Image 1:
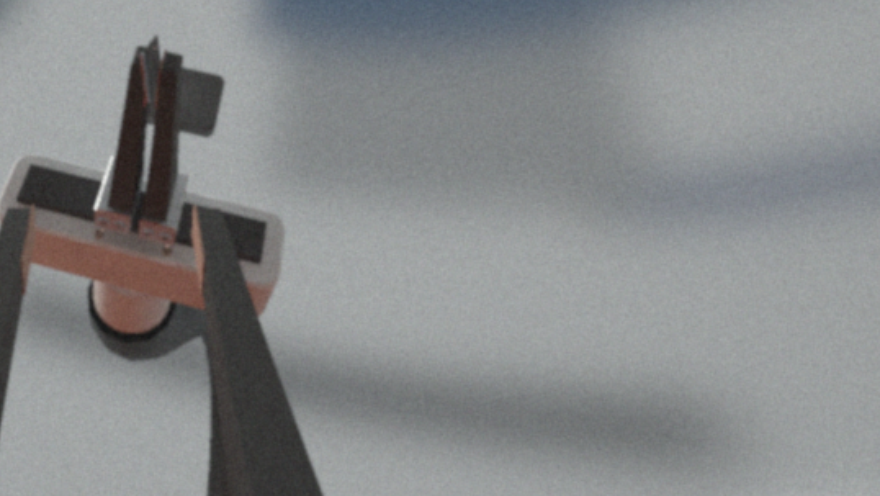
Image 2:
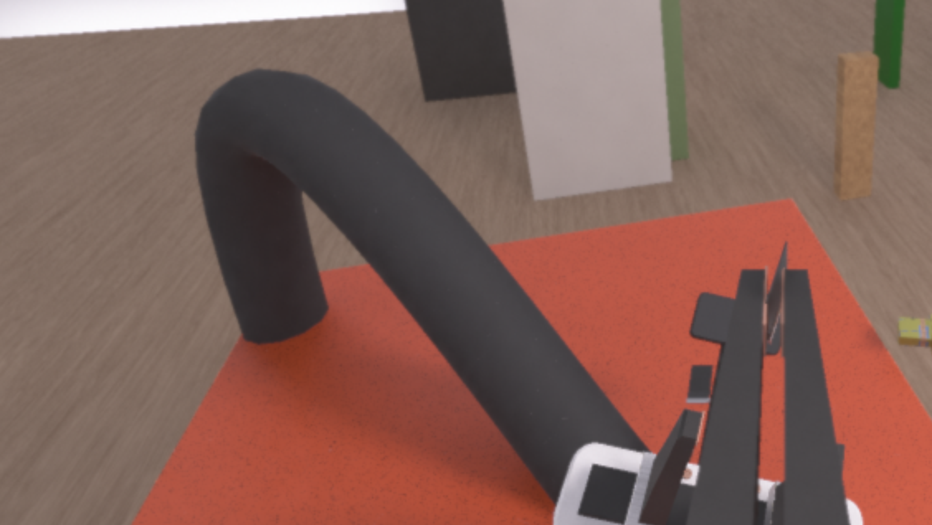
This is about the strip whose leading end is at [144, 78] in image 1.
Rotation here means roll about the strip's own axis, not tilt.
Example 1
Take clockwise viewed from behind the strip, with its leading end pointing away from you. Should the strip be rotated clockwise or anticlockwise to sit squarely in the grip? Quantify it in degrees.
Anticlockwise, 17.6°
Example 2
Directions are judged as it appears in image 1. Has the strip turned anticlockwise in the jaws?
Yes
